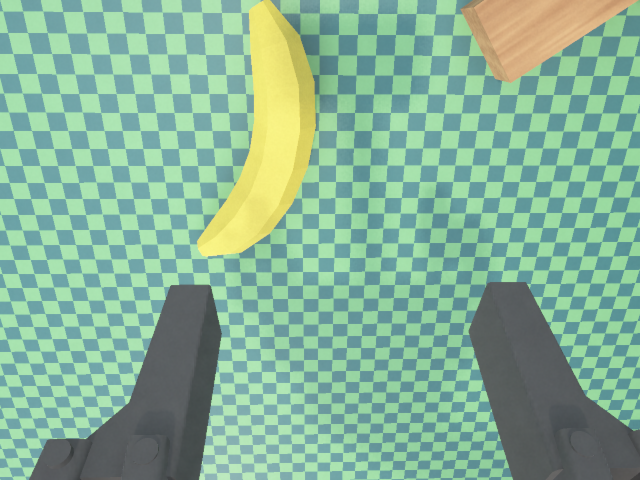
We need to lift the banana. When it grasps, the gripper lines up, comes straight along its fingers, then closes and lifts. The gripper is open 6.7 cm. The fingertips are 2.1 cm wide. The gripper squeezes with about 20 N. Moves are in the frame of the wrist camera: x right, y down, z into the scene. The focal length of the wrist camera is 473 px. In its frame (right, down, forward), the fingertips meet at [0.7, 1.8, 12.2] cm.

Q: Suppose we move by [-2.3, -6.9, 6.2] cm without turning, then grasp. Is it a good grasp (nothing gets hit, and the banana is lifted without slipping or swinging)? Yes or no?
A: No

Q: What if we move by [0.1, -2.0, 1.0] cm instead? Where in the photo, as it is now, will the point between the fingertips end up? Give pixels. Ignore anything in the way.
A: [351, 233]

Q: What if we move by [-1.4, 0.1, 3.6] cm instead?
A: [298, 295]

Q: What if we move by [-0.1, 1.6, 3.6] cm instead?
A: [337, 343]

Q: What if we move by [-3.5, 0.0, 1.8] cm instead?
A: [225, 300]

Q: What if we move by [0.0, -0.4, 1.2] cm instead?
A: [345, 288]

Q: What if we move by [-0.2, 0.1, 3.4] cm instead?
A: [336, 298]

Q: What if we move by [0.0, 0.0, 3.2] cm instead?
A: [342, 295]

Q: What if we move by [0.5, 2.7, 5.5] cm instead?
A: [351, 361]
